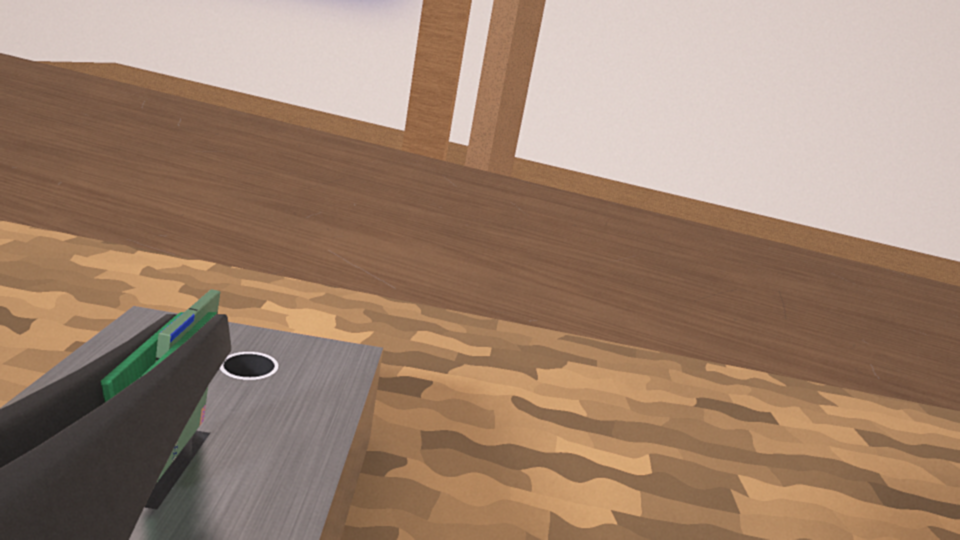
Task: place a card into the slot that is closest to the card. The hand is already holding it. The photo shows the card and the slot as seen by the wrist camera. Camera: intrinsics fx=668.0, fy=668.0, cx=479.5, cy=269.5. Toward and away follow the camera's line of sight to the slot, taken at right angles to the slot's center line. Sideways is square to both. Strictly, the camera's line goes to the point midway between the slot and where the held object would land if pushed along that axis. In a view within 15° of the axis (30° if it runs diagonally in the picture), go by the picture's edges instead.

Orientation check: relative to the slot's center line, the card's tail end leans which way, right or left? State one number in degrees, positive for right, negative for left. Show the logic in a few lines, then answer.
Lower end at [176, 450]
30 mm back along its center line: [191, 319]
If it were straight, that would be at [180, 319]
The difference has a component of 10.9 px right
At about 5.63 px/mm, that's 10.9 / 5.63 = 1.9 mm
Its tail end leans asin(1.9 / 30) = 4° that way, so its lower end points left
Final answer: 4

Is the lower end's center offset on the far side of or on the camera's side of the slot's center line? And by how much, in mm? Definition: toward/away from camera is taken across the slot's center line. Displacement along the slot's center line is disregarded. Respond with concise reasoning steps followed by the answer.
Lower end at [176, 450], slot at [176, 466]
Gap along the axis ≈ 3.3 mm
Pushed straight in, it lands at [175, 463]
Its miss has a component of 2.8 px away from the camera
Scale that way ≈ 2.98 px/mm
Offset = 2.8 / 2.98 = 0.9 mm
Final answer: 0.9 mm to the far side

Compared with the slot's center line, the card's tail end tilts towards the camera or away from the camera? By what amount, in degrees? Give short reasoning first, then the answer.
Lower end at [176, 450]
30 mm back along its center line: [191, 319]
If it were straight, that would be at [180, 319]
The difference has a component of 0.9 px away from the camera
At about 2.25 px/mm, that's 0.9 / 2.25 = 0.4 mm
Its tail end leans asin(0.4 / 30) = 1° that way, so its lower end points towards the camera
Final answer: 1° away
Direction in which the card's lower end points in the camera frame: [-0.23, 0.93, 0.29]
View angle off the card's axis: 55°
